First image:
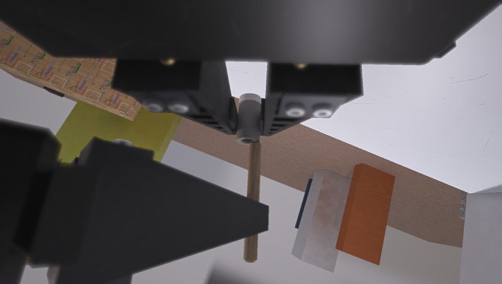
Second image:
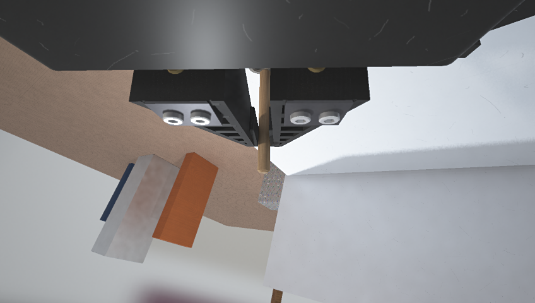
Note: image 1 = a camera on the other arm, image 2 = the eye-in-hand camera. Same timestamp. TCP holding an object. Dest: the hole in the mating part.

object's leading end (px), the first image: (255, 142)
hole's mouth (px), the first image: (247, 141)
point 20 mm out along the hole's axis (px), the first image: (246, 173)
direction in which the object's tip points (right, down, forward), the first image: [0.05, -0.95, 0.29]
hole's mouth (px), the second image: (259, 67)
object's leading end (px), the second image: (265, 71)
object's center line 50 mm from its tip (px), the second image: (264, 145)
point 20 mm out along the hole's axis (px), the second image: (259, 96)
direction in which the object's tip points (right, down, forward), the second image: [0.02, -0.97, 0.24]
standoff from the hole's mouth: 0.5 mm
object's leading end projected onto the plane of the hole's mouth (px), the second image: (265, 70)
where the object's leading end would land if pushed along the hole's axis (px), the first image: (255, 141)

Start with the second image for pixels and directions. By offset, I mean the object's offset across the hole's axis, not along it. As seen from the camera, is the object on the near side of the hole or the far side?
far

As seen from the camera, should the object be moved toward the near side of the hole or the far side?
near

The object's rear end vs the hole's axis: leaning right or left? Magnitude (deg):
0°
